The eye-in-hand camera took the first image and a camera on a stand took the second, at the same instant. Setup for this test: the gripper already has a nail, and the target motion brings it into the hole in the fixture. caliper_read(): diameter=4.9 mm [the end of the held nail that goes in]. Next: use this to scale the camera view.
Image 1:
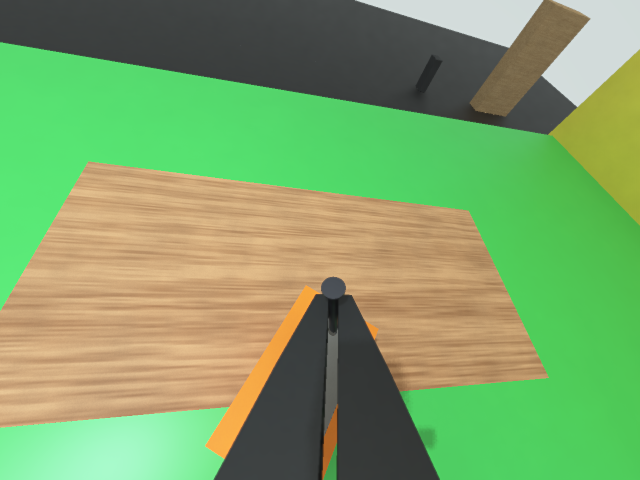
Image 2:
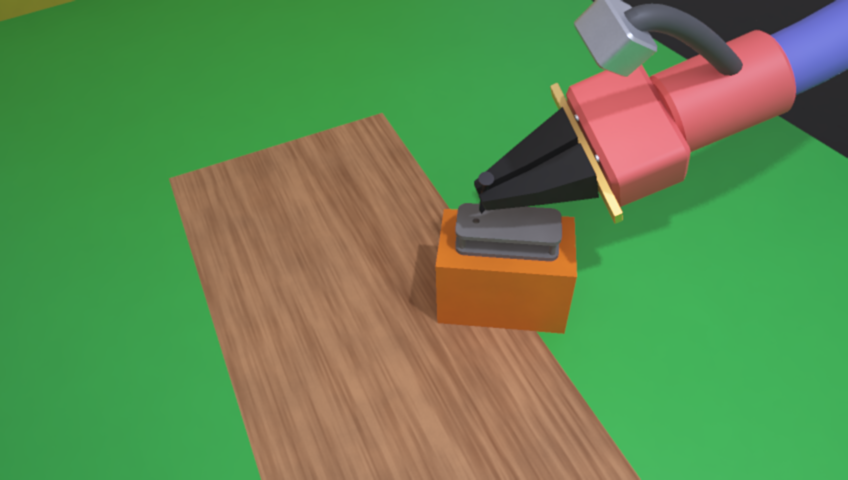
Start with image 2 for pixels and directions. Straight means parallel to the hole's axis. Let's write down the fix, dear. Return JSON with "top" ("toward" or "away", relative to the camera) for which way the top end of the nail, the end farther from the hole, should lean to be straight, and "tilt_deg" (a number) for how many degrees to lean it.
{"top": "away", "tilt_deg": 17}
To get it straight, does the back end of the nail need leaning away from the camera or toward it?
Away from the camera
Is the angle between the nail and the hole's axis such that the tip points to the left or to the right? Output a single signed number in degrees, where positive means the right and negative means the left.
-2
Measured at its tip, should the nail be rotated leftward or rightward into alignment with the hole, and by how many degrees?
Rightward, 2°
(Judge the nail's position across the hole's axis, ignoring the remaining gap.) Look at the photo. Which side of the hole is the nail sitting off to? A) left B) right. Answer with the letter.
B
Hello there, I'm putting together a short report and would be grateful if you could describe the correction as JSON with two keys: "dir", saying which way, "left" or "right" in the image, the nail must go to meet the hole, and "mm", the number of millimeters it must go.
{"dir": "left", "mm": 3.8}
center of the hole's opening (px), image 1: [332, 331]
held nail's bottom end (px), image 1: [333, 332]
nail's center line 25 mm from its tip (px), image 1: [333, 314]
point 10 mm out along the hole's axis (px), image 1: [337, 326]
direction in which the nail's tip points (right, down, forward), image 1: [0.01, 0.64, 0.77]
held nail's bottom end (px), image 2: [481, 213]
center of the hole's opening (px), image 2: [476, 220]
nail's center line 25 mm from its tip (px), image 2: [483, 197]
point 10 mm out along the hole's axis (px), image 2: [476, 211]
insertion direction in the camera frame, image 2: [0.03, 0.67, 0.74]
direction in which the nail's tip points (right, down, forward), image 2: [0.02, 0.42, 0.91]
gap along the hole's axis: 8.8 mm
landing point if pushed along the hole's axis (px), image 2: [481, 221]
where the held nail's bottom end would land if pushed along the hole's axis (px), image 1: [329, 336]
